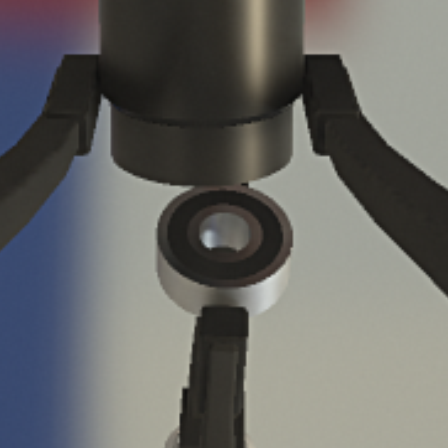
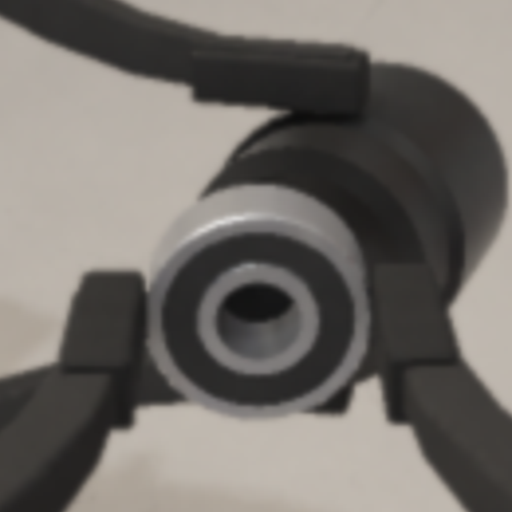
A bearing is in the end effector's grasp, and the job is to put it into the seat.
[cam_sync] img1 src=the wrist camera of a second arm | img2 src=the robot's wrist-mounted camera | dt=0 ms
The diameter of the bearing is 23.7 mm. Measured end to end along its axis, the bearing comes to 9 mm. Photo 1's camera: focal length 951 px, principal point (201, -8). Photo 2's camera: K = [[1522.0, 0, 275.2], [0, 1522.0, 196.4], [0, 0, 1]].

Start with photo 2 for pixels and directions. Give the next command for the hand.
Swing the bearing's tail end 22 degrees to the left and 2 degrees toward the top of the picture, pivoting on its leading end. Move the bearing 4 mm toward the bottom of the picture. Then push it straight in.
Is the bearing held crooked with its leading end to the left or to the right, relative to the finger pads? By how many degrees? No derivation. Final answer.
0 degrees
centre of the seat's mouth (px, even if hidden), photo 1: (201, 149)
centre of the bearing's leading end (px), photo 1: (224, 232)
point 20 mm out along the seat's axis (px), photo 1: (201, 258)
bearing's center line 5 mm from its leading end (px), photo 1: (223, 252)
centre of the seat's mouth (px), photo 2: (303, 270)
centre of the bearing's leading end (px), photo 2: (257, 286)
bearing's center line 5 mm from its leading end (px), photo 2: (258, 306)
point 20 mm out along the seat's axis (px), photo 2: (240, 337)
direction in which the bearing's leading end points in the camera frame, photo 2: [-0.02, -0.37, 0.93]
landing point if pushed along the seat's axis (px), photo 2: (304, 239)
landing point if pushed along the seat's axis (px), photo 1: (225, 149)
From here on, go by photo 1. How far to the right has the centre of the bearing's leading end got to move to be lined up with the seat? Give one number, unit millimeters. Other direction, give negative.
-4
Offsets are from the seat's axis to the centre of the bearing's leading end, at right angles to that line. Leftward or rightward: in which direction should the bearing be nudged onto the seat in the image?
Leftward
